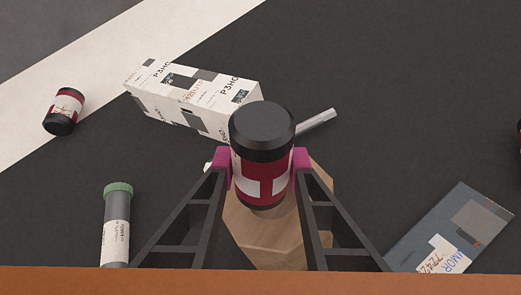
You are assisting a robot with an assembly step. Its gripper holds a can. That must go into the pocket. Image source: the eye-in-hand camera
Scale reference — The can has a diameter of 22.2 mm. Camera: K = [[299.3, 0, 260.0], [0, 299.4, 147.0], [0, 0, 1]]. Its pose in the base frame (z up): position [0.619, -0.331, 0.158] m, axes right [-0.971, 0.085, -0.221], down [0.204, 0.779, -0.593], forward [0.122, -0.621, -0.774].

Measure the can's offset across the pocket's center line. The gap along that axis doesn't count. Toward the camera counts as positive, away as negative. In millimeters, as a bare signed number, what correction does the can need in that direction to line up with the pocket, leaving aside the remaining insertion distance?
-2
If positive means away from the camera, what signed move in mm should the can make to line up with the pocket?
+2 mm
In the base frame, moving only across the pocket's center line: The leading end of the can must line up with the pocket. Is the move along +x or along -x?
-x
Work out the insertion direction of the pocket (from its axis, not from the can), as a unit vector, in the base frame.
[0.00, 0.00, -1.00]
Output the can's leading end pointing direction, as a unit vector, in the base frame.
[0.23, 0.01, -0.97]
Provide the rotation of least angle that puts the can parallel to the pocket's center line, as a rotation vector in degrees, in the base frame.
[-1, 13, 0]
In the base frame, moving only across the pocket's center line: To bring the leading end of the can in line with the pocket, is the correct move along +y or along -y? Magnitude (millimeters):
-y, 3 mm
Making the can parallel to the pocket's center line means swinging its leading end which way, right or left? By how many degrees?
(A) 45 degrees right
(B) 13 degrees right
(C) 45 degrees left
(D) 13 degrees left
B
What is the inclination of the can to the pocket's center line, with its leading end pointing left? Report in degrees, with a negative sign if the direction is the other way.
13
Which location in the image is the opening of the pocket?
[272, 193]
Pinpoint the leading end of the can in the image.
[261, 189]
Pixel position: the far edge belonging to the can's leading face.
[254, 173]
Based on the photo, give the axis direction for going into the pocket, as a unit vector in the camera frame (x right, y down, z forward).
[0.22, 0.59, 0.77]
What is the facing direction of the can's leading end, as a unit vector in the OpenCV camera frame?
[-0.01, 0.63, 0.77]
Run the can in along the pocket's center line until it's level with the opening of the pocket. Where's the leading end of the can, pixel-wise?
[266, 200]
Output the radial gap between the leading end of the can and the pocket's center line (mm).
5 mm
